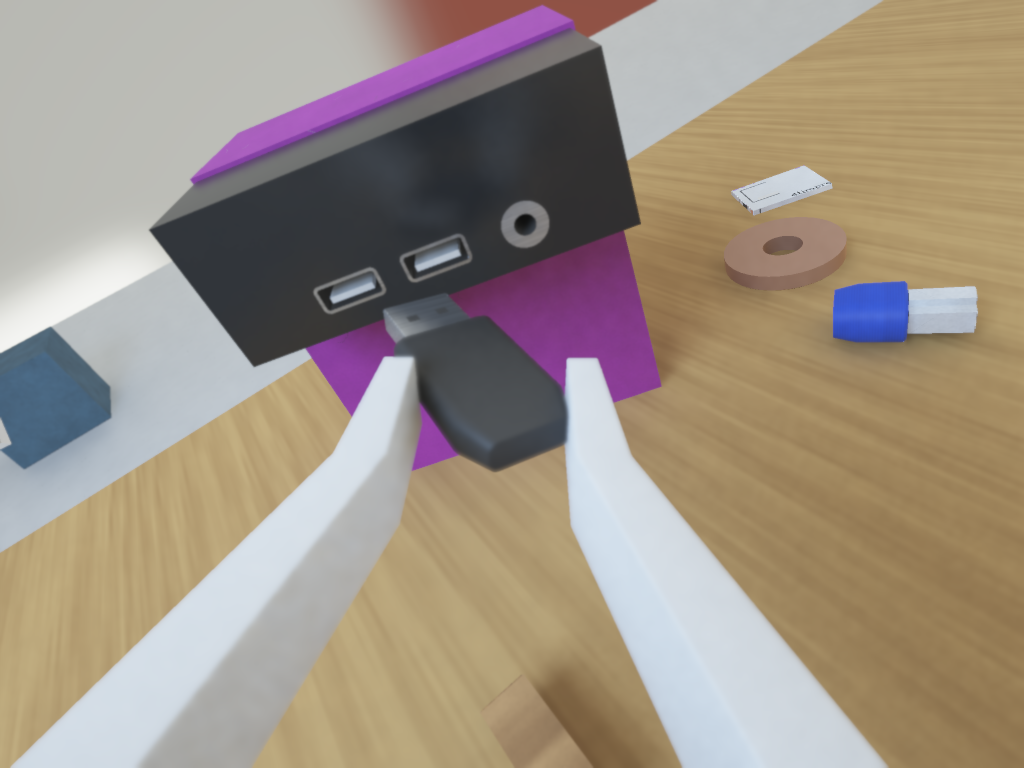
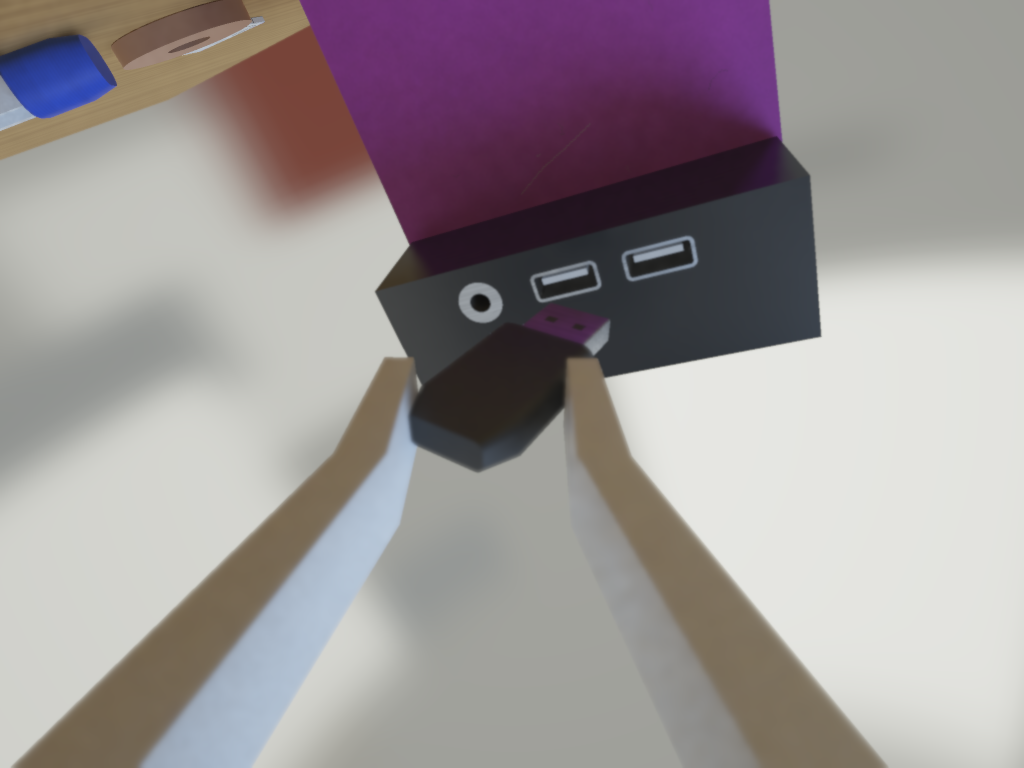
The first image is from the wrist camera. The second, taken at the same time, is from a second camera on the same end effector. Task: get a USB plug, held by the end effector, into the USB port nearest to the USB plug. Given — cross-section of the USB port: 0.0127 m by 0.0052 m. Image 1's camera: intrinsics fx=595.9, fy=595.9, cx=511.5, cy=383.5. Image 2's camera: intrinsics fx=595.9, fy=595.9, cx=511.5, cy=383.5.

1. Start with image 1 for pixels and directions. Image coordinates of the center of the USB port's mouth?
[436, 258]
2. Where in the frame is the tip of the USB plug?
[416, 311]
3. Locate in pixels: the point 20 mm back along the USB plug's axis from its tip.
[465, 367]
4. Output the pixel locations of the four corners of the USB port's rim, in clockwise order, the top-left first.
[402, 258], [460, 236], [469, 258], [412, 280]
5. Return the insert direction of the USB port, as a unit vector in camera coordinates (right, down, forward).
[-0.11, -0.59, 0.80]
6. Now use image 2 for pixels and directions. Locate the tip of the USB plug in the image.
[579, 321]
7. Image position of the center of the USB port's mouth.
[565, 282]
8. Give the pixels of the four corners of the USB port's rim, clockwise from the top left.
[532, 278], [592, 263], [598, 286], [540, 299]
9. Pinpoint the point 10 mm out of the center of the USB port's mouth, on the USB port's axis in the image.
[561, 304]
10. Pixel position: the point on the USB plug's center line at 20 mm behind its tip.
[521, 373]
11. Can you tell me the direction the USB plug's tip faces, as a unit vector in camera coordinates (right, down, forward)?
[0.53, -0.48, 0.70]
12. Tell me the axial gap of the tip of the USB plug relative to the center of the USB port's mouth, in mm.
19
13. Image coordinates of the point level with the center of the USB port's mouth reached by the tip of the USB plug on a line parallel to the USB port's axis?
[584, 276]
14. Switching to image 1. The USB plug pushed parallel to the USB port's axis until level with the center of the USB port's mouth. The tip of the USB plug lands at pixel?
[417, 266]
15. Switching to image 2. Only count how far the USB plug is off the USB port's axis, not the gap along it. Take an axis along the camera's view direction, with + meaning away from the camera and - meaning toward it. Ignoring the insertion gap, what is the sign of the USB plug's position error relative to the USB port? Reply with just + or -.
-
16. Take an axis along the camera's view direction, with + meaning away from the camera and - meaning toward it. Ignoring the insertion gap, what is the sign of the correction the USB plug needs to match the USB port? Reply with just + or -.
+
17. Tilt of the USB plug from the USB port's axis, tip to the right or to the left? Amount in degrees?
23 degrees right
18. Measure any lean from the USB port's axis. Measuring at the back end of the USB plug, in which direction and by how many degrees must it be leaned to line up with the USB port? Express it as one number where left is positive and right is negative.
-23°
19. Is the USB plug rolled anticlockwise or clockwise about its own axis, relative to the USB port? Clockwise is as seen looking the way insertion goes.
Clockwise
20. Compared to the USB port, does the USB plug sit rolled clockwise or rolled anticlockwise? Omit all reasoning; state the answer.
Clockwise
